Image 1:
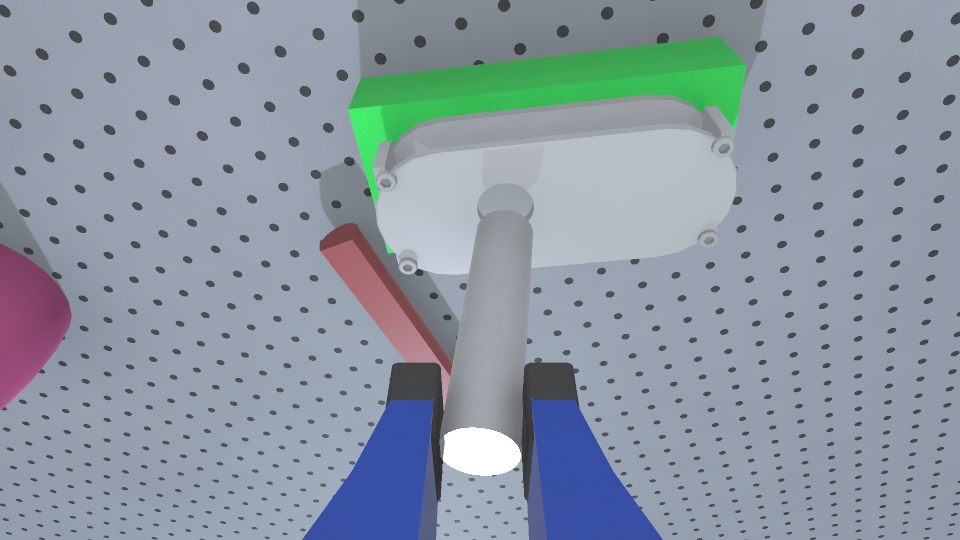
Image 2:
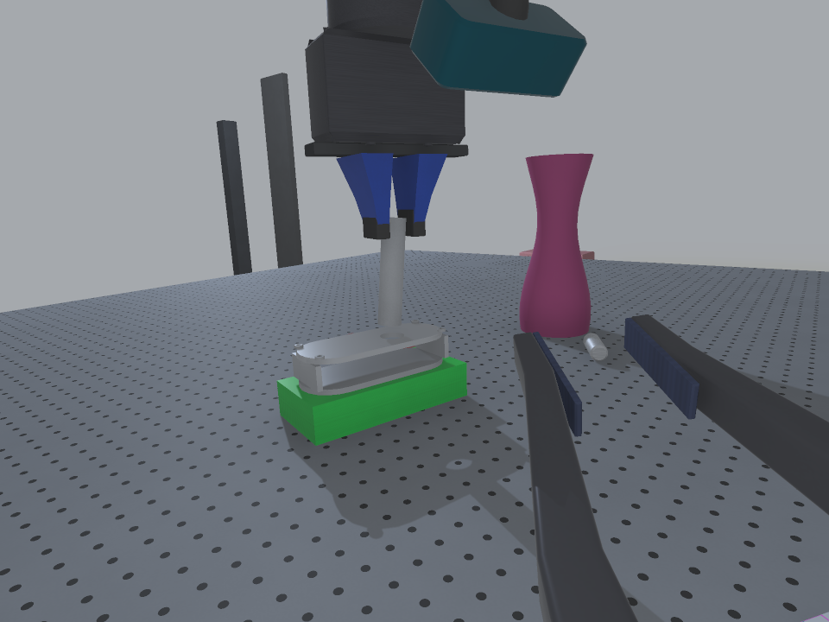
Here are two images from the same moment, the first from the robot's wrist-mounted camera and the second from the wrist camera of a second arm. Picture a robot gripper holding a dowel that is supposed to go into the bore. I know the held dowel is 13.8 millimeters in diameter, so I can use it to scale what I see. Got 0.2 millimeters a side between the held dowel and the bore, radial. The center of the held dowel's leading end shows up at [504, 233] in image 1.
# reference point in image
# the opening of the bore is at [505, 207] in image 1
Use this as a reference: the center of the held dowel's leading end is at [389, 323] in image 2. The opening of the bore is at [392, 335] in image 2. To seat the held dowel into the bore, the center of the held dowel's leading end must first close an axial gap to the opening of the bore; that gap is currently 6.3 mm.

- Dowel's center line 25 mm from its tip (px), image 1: [496, 302]
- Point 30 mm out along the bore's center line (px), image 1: [509, 287]
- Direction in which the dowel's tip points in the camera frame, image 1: [0.10, -0.64, 0.76]
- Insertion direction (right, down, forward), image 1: [0.00, -0.64, 0.77]
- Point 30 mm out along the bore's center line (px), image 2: [389, 284]
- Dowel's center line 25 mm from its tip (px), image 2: [391, 281]
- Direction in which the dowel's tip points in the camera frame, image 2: [-0.05, 0.98, 0.17]
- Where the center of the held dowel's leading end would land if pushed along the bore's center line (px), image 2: [390, 334]
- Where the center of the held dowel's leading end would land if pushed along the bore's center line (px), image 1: [504, 218]

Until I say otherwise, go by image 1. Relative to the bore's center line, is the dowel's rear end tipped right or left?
Left

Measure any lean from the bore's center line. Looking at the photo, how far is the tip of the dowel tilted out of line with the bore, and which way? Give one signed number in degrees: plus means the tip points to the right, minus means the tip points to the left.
6°

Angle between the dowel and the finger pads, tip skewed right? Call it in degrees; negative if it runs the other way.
6

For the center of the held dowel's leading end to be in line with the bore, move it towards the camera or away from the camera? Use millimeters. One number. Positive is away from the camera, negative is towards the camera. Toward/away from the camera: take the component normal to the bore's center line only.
-3.2

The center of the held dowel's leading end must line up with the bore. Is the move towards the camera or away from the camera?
Towards

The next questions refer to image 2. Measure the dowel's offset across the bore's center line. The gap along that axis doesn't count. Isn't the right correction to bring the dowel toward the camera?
Yes

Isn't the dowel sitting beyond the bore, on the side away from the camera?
Yes

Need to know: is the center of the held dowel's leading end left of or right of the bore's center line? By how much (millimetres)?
1.2 mm left
